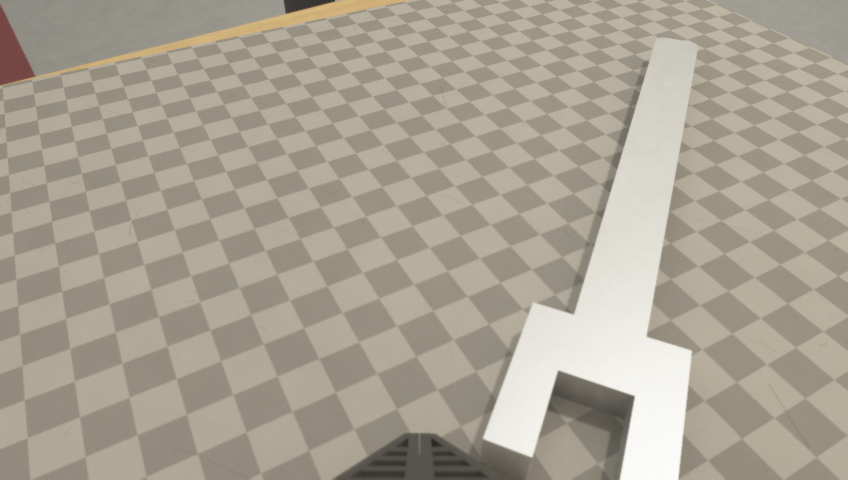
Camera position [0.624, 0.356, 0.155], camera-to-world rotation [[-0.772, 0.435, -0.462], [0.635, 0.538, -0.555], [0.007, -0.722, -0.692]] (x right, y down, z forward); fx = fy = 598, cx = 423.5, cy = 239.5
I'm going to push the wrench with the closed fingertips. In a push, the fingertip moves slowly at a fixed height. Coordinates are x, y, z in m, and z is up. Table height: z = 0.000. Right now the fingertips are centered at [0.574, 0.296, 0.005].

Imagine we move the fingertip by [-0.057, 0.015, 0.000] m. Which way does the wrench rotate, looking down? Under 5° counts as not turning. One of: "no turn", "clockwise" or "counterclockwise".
counterclockwise
